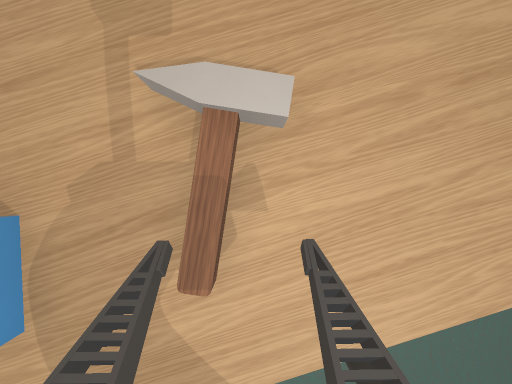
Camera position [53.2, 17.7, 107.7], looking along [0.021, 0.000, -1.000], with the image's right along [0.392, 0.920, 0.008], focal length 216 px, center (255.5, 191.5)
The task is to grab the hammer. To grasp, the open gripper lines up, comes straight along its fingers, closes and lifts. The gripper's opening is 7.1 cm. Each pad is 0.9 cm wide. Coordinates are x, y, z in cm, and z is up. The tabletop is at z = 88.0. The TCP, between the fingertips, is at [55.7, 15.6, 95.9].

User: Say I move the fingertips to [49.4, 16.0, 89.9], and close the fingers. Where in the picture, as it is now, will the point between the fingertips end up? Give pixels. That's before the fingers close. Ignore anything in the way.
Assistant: [216, 152]

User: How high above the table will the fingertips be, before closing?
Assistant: 1.9 cm

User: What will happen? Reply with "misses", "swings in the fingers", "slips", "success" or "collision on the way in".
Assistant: swings in the fingers
